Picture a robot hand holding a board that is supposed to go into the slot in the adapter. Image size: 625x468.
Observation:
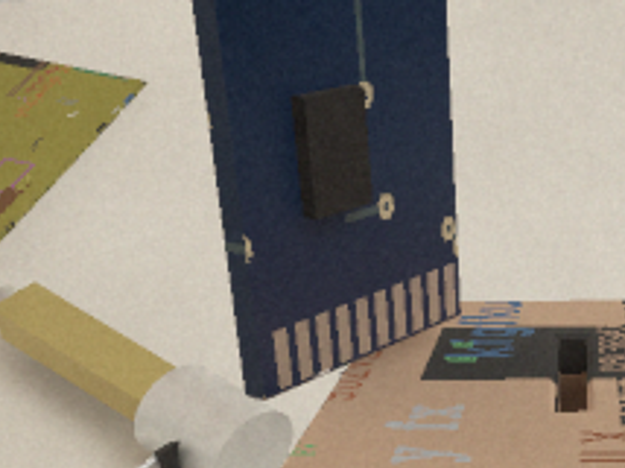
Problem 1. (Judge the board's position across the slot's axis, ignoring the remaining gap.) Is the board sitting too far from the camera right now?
Yes
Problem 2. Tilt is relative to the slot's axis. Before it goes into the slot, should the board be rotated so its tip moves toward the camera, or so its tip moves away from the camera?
It should be rotated so its tip moves toward the camera.
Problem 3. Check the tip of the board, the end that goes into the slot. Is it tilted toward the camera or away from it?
Away from it
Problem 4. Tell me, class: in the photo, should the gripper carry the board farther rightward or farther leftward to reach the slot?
It should carry it farther rightward.
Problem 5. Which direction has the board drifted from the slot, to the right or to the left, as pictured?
It has drifted to the left.
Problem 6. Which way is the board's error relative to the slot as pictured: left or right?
Left
